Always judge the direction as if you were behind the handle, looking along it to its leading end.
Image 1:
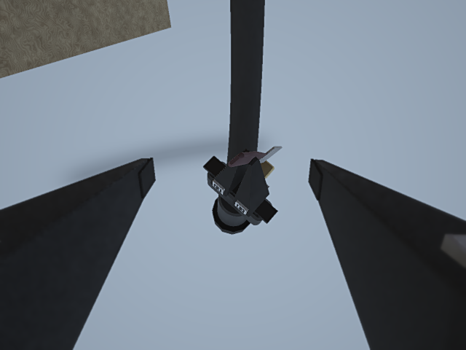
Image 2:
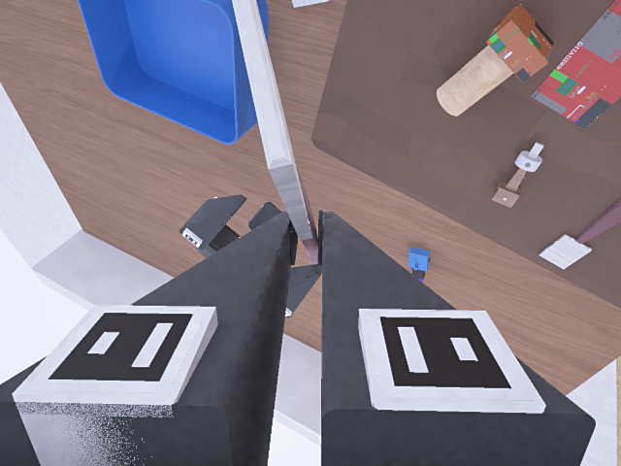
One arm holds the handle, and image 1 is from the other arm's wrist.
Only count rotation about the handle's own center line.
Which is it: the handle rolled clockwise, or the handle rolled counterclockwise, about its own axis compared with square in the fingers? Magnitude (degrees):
Counterclockwise, 13.5°
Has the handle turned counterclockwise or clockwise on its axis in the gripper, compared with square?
Counterclockwise
